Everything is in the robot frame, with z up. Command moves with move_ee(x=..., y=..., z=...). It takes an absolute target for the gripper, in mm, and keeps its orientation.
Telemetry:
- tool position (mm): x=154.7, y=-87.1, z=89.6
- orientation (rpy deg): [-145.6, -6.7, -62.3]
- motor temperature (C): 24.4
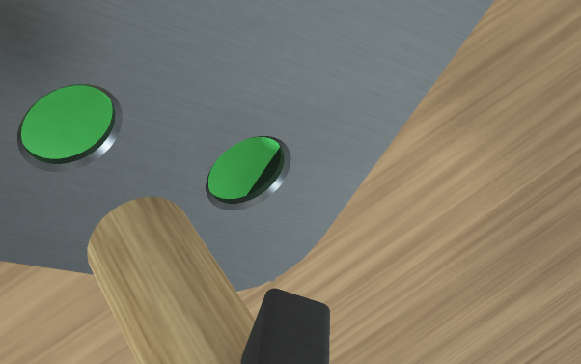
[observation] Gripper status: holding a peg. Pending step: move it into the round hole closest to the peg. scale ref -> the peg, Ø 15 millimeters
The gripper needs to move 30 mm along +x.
move_ee(x=184.7, y=-87.1, z=89.6)
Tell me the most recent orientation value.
[-145.6, -6.7, -62.3]
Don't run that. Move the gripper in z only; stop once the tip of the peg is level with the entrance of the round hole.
move_ee(x=154.7, y=-87.1, z=63.0)
